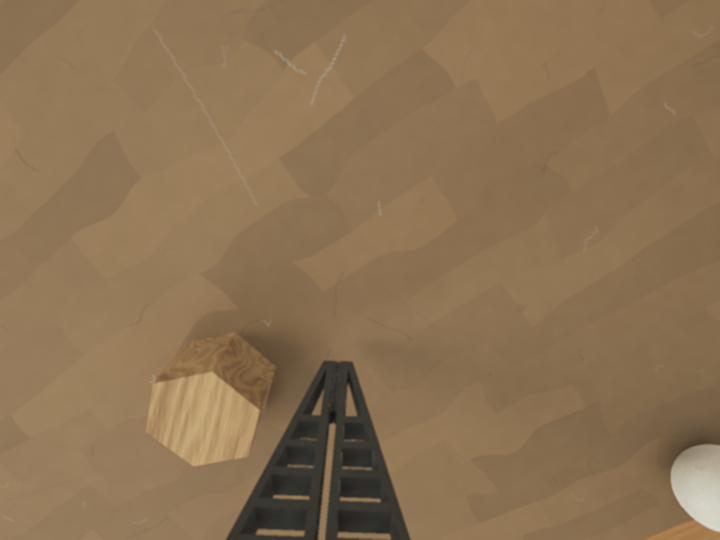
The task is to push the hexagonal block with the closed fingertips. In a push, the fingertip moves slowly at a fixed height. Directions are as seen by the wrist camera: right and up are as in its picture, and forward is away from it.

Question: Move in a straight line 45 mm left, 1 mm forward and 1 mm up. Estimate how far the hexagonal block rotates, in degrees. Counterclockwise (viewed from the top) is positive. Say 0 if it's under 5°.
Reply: 29

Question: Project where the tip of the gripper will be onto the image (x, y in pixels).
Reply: [223, 363]
